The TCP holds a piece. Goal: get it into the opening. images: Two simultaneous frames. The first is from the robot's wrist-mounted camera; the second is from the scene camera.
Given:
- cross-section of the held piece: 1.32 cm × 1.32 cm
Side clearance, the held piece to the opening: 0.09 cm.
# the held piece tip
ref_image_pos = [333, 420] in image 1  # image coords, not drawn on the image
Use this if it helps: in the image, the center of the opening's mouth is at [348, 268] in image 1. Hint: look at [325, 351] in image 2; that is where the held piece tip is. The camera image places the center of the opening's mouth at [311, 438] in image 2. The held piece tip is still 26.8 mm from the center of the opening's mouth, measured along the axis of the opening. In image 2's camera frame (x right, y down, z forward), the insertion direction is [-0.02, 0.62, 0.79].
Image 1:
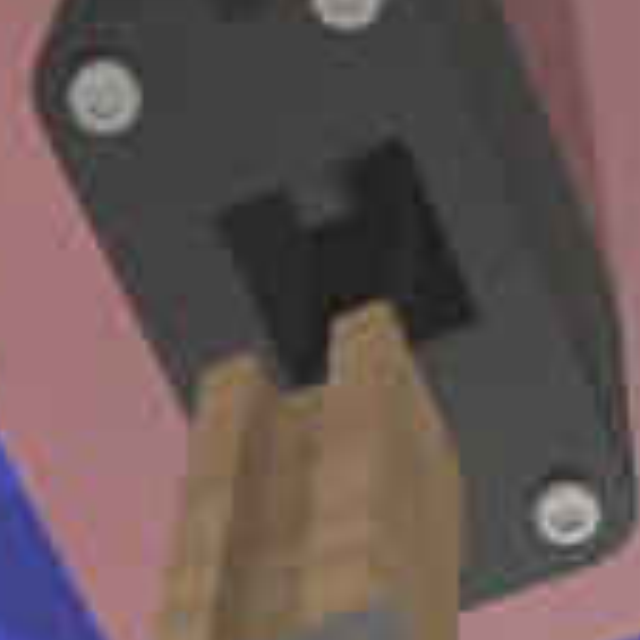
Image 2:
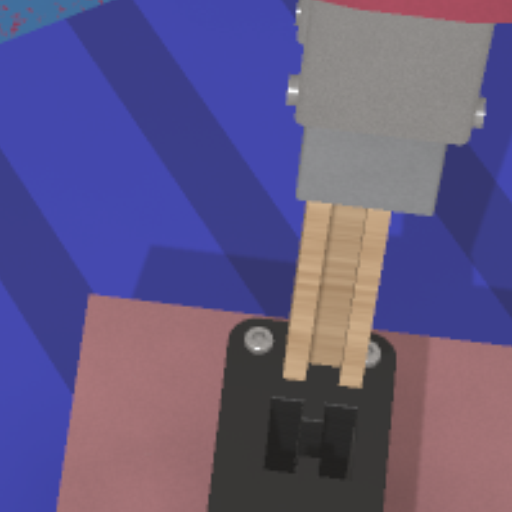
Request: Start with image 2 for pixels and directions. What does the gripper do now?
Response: It's lined up and straight, so guide it straight in.
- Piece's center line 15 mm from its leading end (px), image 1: [323, 521]
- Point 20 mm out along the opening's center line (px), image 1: [336, 379]
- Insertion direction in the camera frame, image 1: [0.06, -0.59, 0.80]
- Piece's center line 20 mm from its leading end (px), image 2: [336, 282]
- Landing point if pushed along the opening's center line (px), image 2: [311, 438]
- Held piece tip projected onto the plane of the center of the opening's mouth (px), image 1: [348, 268]
